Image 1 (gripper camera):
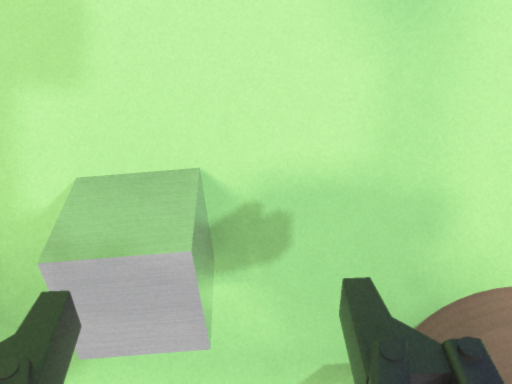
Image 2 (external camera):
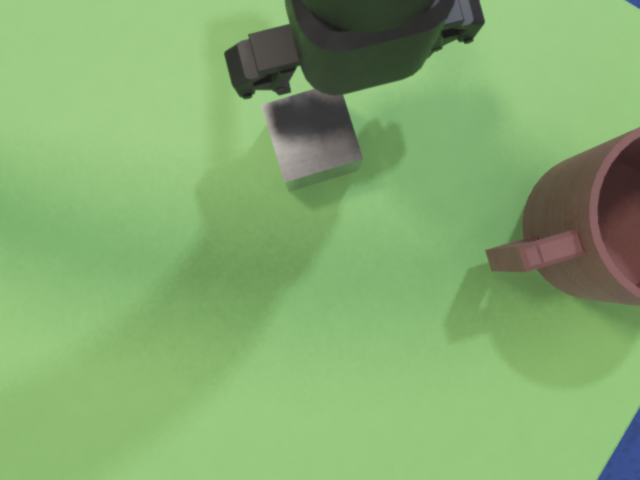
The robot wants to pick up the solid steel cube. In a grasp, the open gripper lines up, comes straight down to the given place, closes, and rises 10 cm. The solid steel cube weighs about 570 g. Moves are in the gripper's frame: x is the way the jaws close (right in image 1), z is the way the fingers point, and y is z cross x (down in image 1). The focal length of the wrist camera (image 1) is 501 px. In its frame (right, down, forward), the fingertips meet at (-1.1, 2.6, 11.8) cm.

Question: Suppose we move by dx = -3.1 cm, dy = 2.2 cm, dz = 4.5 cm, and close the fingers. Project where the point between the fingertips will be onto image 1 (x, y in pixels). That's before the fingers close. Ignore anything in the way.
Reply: (126, 251)

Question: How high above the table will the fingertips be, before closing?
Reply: 1.7 cm

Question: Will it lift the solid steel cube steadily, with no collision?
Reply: Yes.
